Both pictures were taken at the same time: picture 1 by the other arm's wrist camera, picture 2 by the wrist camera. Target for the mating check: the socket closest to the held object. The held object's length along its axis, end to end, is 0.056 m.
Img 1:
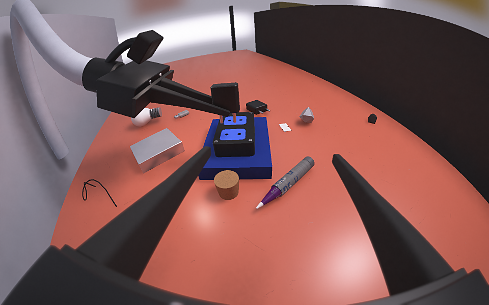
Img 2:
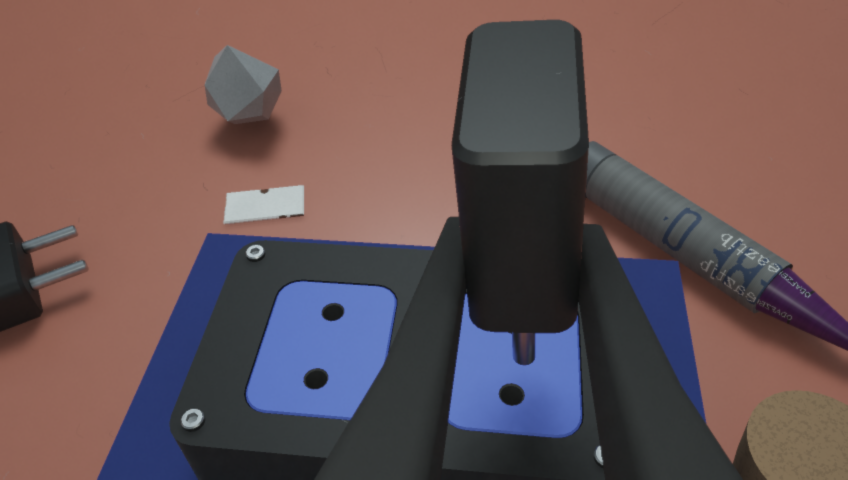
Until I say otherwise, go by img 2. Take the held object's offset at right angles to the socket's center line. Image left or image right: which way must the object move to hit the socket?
Image left
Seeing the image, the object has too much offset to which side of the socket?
The right
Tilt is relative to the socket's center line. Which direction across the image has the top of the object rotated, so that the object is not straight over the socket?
Left
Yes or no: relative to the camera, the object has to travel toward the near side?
No
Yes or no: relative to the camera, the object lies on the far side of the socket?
No
